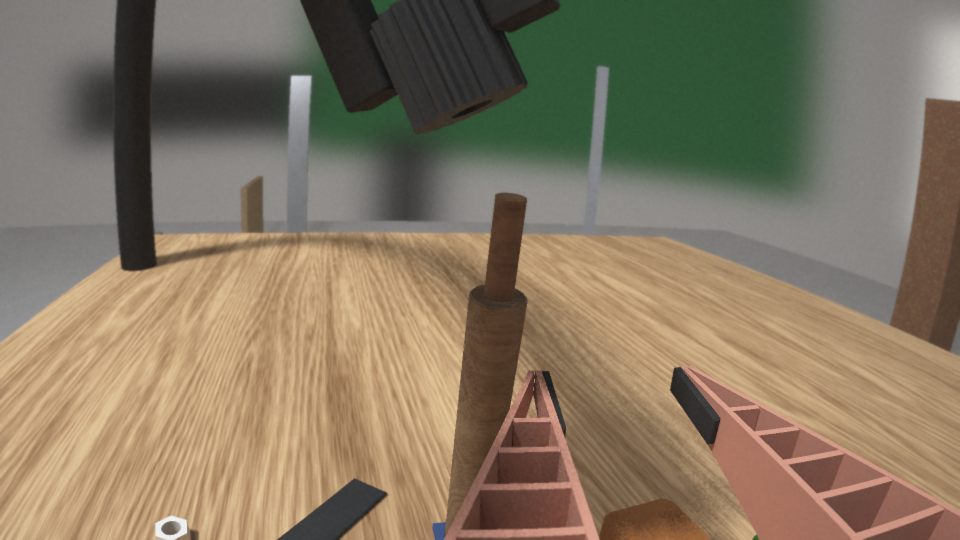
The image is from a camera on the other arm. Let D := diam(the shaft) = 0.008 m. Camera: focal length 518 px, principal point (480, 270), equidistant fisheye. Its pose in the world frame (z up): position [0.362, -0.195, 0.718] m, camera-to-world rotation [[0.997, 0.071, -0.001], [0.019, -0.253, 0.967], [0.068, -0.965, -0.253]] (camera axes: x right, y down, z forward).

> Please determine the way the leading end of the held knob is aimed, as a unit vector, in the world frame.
[0.46, -0.06, -0.88]

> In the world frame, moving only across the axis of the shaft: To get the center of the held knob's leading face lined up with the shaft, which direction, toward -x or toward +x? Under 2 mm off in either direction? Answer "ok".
+x

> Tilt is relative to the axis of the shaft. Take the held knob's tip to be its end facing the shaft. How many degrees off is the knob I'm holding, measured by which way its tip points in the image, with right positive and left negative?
30.0°

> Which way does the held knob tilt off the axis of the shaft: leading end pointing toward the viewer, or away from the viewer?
Toward

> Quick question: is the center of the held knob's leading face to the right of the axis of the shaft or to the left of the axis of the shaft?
Left

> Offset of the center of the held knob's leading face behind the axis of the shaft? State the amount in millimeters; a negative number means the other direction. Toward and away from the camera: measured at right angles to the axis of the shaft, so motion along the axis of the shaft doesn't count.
-29

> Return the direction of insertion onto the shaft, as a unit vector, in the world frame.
[-0.04, 0.14, -0.99]

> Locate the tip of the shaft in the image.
(511, 196)

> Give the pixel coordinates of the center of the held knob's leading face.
(471, 109)

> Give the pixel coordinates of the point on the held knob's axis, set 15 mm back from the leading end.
(439, 37)

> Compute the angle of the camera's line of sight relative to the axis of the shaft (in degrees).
75.6

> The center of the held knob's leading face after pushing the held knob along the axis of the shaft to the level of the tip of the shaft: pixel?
(460, 229)

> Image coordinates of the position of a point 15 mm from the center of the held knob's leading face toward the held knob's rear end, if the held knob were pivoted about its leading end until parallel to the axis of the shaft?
(480, 28)

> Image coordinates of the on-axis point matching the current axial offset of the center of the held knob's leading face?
(522, 103)

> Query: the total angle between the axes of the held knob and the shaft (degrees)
32.0
